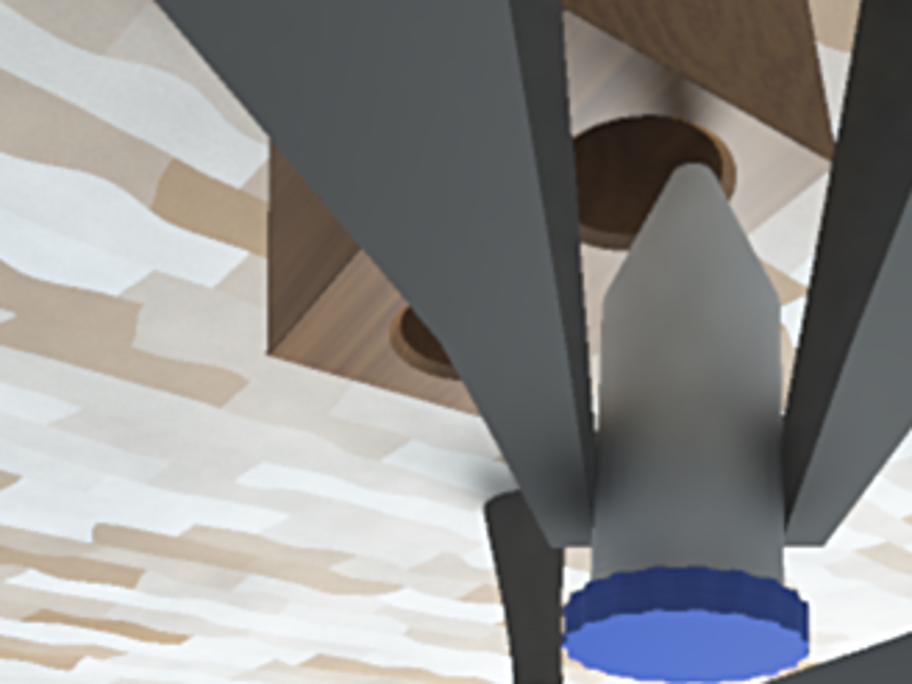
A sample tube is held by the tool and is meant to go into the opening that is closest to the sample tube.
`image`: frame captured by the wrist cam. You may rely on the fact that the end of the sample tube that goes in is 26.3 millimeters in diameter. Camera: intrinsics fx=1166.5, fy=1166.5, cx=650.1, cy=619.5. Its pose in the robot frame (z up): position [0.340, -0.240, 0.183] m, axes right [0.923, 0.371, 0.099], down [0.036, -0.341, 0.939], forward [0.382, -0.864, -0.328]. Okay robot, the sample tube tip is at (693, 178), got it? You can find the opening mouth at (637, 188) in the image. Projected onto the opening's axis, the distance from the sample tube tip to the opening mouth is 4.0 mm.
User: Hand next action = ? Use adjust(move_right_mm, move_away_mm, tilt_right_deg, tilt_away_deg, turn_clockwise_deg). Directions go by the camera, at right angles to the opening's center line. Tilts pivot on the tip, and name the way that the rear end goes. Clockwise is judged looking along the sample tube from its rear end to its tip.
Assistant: adjust(-8.8, 5.2, 7, 0, 0)

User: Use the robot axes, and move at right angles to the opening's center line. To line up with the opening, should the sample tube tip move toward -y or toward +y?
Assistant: -y

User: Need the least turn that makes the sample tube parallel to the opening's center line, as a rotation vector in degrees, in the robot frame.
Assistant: [-3, 7, 0]

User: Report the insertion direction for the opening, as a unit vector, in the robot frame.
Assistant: [0.00, 0.00, -1.00]

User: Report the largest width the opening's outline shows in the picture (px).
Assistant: 174 px

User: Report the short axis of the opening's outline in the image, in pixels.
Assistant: 118 px

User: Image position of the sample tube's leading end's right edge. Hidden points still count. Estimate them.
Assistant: (714, 177)

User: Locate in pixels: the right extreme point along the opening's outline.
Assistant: (724, 175)

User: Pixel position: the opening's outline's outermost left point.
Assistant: (552, 201)

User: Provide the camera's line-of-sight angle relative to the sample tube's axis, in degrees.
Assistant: 50 degrees

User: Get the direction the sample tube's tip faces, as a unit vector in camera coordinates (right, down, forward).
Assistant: [0.02, -0.95, 0.33]

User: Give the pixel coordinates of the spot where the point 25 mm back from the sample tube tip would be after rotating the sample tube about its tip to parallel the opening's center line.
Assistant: (712, 318)

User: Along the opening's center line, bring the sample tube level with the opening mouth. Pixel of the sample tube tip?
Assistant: (690, 157)
